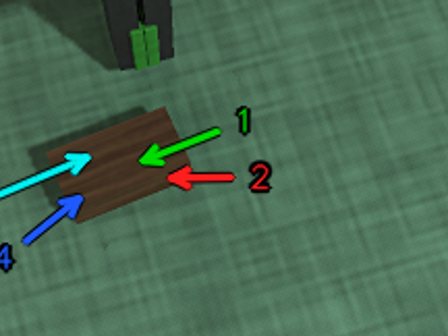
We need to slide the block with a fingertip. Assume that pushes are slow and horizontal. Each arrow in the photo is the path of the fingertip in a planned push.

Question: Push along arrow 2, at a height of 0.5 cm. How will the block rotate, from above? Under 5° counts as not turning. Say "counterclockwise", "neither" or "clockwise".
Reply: neither
